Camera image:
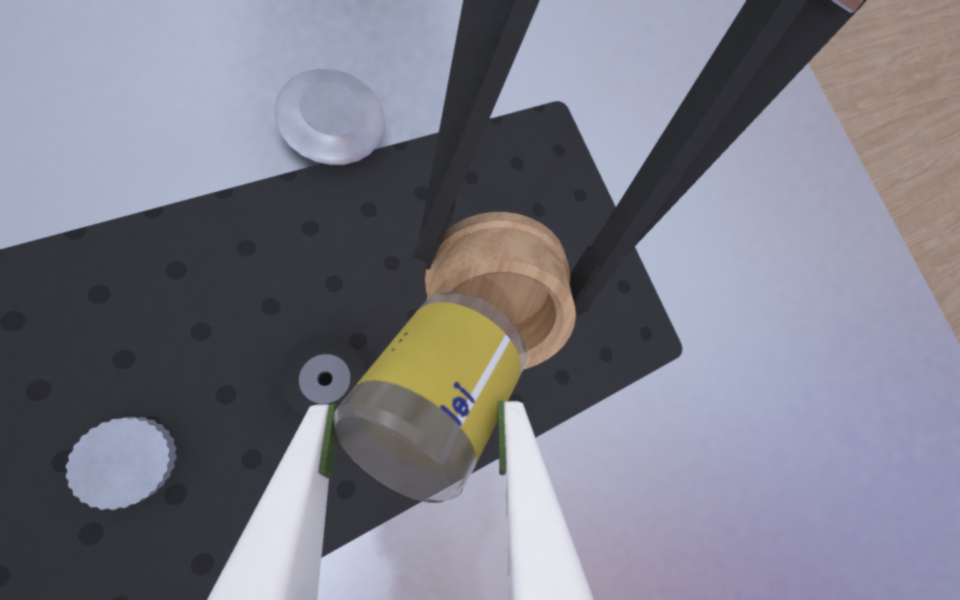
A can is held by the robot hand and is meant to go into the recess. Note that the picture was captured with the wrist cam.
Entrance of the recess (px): (500, 322)
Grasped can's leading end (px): (473, 335)
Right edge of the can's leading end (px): (522, 350)
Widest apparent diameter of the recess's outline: 114 px
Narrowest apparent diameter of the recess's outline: 83 px
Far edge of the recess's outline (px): (500, 361)
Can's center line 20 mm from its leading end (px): (441, 385)
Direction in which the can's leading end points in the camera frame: [0.42, -0.60, 0.68]
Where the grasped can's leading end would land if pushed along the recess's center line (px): (473, 314)
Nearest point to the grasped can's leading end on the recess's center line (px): (501, 344)
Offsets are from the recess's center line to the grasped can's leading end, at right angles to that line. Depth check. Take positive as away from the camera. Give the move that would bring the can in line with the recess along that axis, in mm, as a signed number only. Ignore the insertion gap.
+4
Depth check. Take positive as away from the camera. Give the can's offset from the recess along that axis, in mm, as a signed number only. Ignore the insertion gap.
-4
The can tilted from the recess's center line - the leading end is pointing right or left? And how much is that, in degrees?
25° right
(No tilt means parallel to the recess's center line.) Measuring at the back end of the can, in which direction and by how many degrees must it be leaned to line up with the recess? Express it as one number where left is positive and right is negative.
-25°
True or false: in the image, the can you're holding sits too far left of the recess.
True
